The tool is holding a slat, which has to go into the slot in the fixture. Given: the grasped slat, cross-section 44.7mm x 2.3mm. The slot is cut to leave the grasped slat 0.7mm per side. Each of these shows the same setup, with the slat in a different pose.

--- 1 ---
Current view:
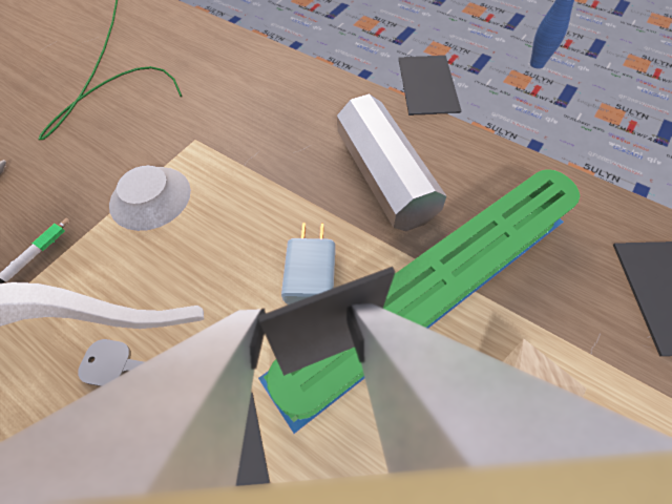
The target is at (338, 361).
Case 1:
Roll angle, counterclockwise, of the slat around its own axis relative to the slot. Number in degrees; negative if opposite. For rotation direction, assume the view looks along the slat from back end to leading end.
-15

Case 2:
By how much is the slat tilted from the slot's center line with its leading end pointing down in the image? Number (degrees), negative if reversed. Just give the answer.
2

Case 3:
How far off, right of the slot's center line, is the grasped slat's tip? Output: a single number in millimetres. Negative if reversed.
-5.8

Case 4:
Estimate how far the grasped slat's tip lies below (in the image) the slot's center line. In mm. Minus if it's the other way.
0.6

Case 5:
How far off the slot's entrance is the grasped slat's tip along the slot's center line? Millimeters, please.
Can't tell exactly when looking along the axis: probably 4 to 27 mm. A side view would help.

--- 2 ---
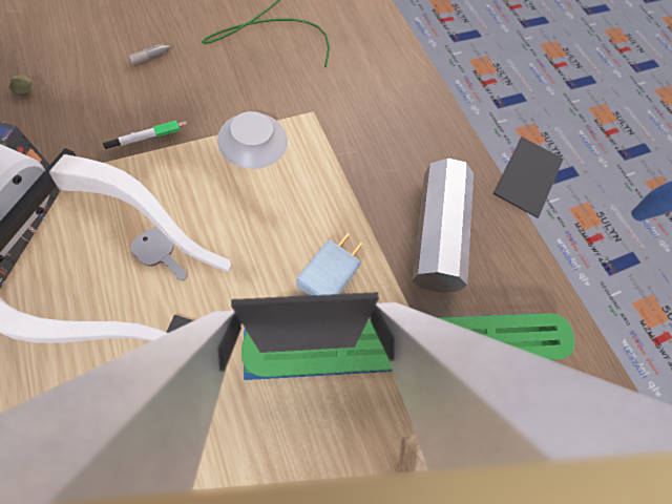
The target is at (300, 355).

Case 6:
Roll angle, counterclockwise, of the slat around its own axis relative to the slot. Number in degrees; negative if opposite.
0

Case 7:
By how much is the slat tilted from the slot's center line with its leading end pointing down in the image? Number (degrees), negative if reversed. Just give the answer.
7

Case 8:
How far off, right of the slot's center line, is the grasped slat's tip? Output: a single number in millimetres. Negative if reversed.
0.0

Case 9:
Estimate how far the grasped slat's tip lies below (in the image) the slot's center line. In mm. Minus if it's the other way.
0.0

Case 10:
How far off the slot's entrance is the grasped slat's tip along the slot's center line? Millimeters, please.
Can't tell exactly when looking along the axis: probably 53 to 80 mm. A side view would help.

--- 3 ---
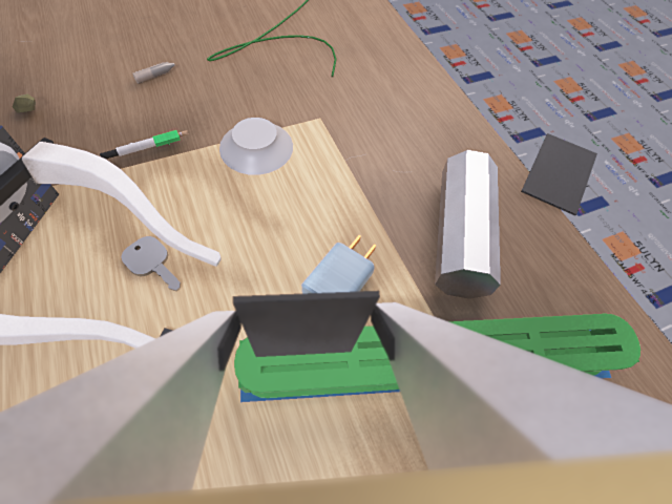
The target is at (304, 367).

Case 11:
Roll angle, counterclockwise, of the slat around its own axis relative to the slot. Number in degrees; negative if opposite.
0

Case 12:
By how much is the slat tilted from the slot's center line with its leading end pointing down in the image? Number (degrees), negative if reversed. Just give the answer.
2

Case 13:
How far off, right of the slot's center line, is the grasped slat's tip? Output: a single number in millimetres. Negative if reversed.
-0.2

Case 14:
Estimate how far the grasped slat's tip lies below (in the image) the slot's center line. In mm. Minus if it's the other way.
-2.5

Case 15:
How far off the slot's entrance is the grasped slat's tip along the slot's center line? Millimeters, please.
Can't tell exactly when looking along the axis: probably 14 to 38 mm. A side view would help.

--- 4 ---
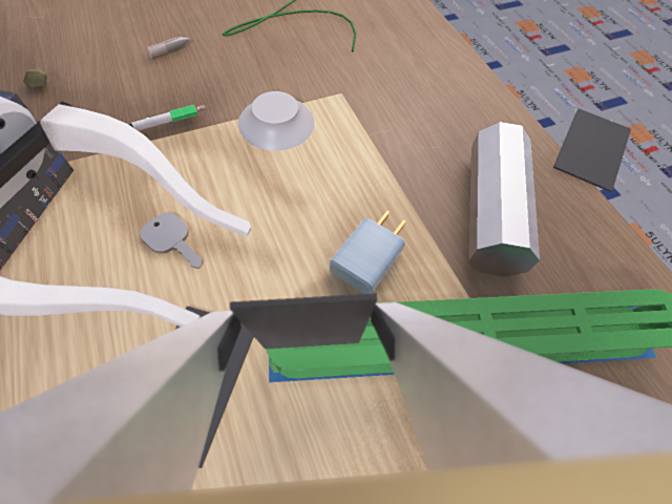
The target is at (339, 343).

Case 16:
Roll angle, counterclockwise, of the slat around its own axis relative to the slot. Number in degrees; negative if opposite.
0

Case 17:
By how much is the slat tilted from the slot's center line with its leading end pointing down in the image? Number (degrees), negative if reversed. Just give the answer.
-2

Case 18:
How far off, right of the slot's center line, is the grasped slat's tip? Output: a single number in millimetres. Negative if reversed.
-13.6

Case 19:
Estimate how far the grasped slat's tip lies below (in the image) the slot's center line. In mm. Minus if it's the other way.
2.1

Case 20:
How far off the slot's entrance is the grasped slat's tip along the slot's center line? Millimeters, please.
Can't tell exactly when looking along the axis: probably 0 to 19 mm. A side view would help.

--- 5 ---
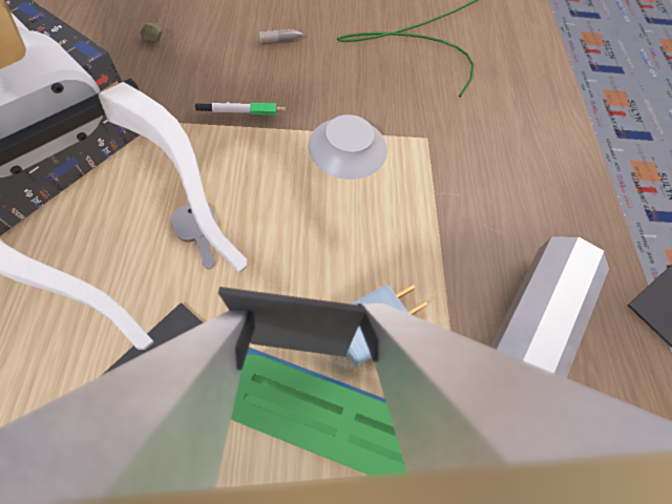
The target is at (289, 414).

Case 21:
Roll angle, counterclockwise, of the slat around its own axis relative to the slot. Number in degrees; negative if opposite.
13

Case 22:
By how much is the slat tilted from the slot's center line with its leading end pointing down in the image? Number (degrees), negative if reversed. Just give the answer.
2

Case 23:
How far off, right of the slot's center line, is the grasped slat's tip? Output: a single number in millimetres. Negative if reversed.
3.8

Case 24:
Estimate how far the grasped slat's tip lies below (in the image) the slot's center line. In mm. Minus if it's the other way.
-29.2

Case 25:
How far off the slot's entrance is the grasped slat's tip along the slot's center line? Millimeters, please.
Can't tell exactly when looking along the axis: probably 0 to 18 mm. A side view would help.

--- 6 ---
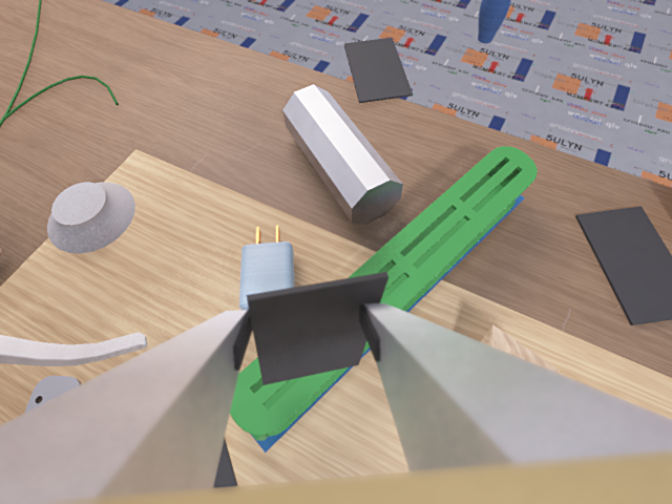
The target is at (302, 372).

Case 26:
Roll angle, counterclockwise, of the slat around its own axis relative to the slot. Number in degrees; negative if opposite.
-30

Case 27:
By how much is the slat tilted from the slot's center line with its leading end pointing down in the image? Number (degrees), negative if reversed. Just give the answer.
11

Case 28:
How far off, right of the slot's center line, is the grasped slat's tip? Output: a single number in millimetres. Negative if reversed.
4.6

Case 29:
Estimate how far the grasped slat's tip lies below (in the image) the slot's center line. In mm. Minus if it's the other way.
1.6

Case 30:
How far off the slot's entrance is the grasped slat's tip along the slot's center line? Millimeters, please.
Can't tell exactly when looking along the axis: probably 0 to 18 mm. A side view would help.

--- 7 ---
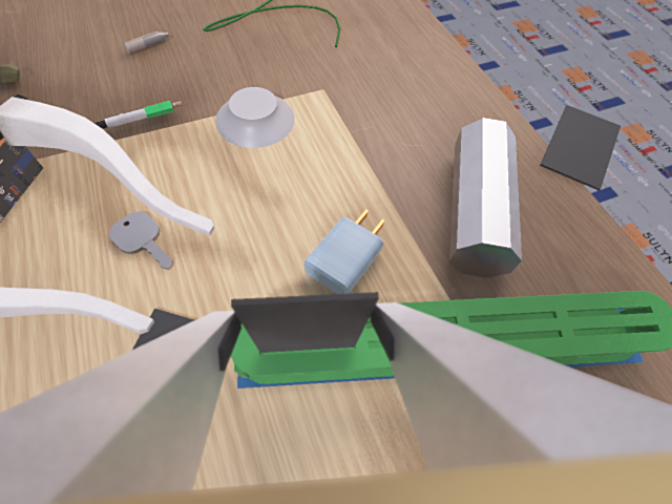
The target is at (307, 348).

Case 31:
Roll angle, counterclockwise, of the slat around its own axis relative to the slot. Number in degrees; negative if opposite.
0

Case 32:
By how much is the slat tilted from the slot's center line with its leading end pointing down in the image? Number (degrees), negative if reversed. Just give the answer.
0

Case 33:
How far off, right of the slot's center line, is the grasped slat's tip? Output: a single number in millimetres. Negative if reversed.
0.0

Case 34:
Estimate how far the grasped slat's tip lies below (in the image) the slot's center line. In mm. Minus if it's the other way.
0.0

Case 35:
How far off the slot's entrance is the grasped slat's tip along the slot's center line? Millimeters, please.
Can't tell exactly when looking along the axis: probably 0 to 10 mm. A side view would help.

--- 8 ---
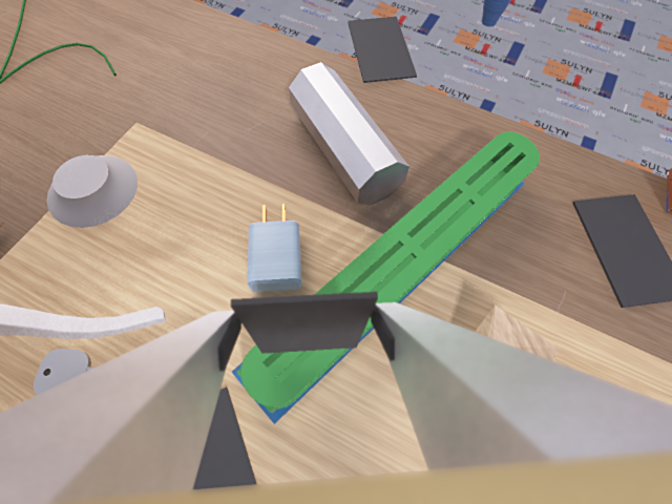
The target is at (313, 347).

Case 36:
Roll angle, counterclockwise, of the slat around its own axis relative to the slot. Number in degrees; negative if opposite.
-39

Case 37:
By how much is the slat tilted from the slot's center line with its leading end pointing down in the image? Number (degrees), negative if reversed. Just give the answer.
2

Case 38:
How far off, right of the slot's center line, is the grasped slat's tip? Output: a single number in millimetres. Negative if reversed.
-2.1

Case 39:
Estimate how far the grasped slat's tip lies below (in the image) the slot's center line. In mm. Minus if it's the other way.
1.8

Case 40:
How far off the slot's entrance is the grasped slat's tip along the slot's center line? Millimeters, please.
Can't tell exactly when looking along the axis: probably 0 to 18 mm. A side view would help.
